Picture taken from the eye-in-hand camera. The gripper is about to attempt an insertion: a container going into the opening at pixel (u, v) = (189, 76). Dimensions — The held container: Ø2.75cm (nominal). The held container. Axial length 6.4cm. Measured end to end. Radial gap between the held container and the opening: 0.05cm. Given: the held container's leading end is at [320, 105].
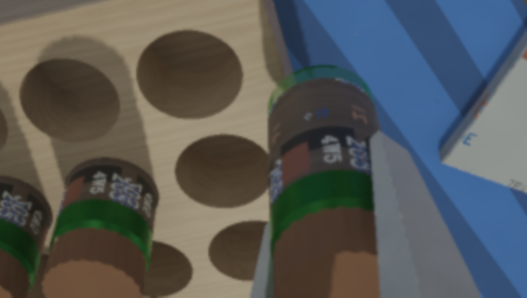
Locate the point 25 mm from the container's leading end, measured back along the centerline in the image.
[327, 167]

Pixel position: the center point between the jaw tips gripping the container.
[334, 185]

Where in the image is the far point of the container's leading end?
[319, 140]

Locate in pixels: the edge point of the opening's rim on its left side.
[136, 78]

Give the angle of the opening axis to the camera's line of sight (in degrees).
33

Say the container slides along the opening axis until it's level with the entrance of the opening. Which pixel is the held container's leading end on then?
[317, 87]

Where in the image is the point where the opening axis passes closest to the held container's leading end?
[187, 93]

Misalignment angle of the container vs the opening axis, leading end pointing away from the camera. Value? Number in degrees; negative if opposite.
-1

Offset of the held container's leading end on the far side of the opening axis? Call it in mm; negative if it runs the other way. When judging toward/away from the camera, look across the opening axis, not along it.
6

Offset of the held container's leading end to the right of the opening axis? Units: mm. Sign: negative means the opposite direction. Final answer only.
34

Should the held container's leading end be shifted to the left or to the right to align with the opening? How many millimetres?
34 mm left

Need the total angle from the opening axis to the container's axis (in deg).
2
